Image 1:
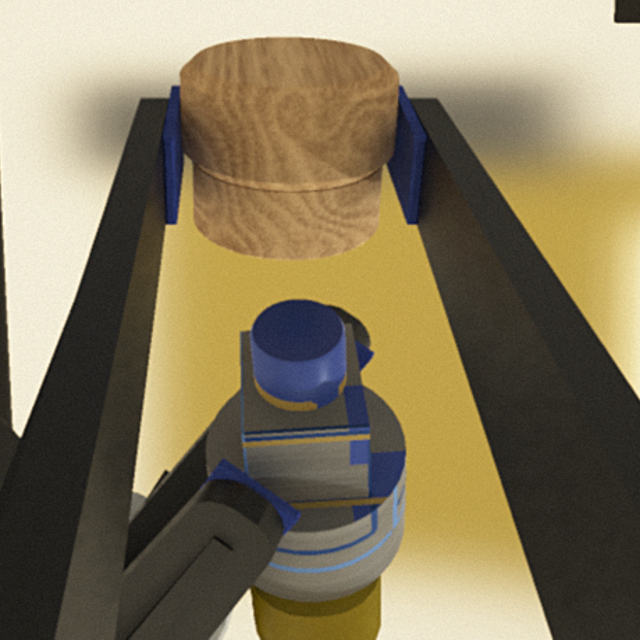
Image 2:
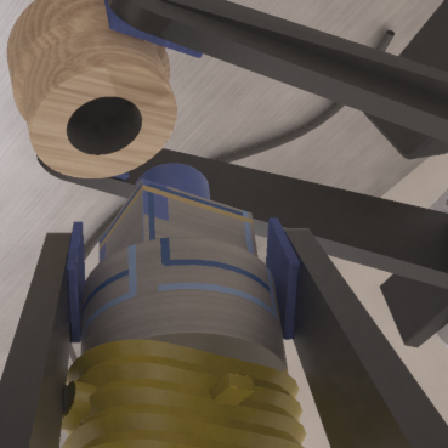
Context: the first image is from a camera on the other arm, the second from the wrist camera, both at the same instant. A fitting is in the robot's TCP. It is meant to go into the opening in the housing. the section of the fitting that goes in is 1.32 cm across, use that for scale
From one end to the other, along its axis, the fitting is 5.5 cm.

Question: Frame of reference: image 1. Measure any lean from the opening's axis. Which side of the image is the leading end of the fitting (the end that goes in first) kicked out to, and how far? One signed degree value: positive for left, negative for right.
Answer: 4°

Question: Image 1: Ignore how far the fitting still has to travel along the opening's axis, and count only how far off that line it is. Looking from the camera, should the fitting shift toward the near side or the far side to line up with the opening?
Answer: Far side

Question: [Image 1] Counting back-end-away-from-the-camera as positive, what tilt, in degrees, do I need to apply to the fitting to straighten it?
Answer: -10 degrees

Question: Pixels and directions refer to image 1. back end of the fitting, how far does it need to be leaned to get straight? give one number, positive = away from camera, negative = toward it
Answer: -10°

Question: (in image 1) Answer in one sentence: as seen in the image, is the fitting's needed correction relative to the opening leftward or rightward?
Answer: Its needed correction is leftward.

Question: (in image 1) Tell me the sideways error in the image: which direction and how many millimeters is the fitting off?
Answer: Right, 2 mm
